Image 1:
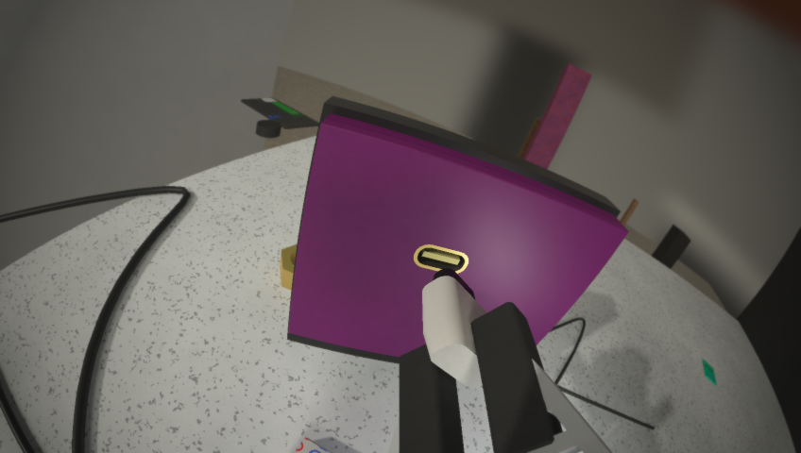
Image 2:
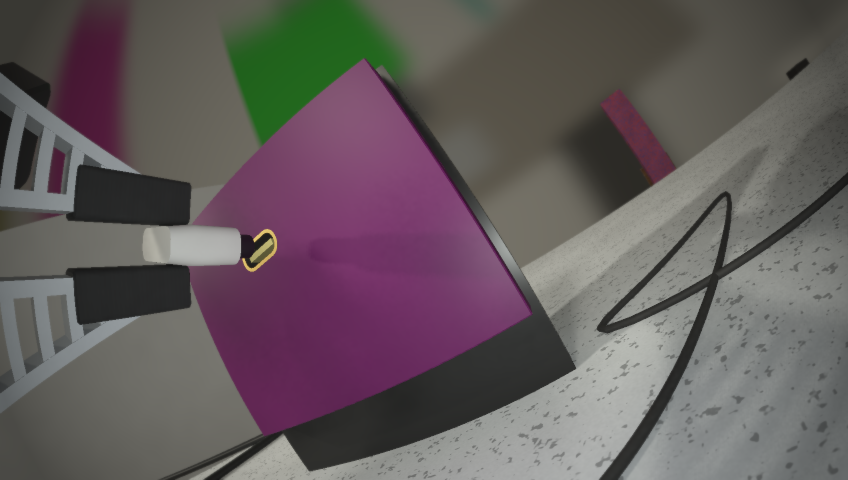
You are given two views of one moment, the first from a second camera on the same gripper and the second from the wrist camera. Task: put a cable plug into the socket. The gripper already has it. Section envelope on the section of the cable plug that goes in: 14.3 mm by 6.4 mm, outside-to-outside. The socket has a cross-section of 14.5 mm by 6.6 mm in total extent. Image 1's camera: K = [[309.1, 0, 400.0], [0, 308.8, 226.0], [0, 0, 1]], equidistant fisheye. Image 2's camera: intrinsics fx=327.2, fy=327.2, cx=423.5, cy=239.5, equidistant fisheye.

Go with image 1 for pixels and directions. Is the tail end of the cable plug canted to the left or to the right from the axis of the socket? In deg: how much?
1° left
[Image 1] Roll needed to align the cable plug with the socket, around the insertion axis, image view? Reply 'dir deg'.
ccw 32
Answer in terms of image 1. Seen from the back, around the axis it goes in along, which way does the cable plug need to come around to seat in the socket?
Counterclockwise
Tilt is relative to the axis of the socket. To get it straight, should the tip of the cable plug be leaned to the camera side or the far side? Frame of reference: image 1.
Lean it 4° to the camera side.
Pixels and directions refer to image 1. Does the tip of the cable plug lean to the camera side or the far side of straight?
It leans to the far side, by 4°.
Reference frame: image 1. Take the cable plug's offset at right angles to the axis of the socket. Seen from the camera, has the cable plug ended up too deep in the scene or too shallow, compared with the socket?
Too deep
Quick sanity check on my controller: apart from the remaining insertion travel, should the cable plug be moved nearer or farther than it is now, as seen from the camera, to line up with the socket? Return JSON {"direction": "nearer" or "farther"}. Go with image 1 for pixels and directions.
{"direction": "nearer"}
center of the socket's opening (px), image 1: (441, 259)
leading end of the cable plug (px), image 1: (454, 286)
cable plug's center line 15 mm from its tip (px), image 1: (460, 327)
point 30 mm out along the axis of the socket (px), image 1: (454, 344)
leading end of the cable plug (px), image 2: (239, 246)
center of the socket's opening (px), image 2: (258, 250)
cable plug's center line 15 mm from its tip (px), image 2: (194, 245)
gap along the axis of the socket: 10 mm
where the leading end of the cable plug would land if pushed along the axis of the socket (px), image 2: (263, 246)
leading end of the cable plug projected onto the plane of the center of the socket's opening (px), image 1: (449, 261)
